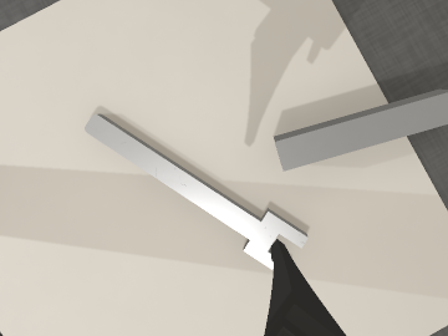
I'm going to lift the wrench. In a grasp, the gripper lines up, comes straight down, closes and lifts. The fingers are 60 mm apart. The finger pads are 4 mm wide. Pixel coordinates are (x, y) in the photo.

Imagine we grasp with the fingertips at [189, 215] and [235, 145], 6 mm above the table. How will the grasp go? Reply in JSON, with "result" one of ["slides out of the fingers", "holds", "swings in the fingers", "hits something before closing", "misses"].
{"result": "holds"}
